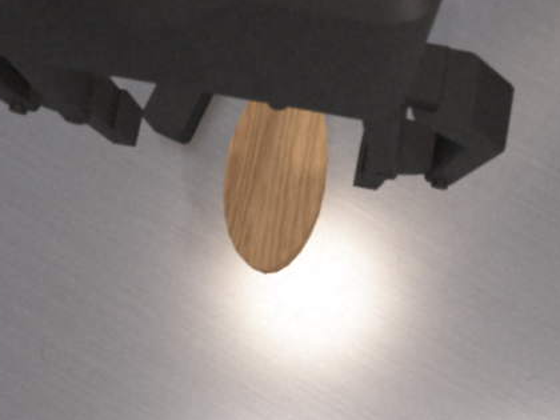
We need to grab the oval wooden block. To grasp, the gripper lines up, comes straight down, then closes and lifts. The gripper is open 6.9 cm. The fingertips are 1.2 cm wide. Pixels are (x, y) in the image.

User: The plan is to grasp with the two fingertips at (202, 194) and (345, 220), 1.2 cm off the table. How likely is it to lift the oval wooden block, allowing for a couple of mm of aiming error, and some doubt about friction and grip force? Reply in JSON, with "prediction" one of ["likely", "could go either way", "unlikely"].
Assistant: {"prediction": "likely"}
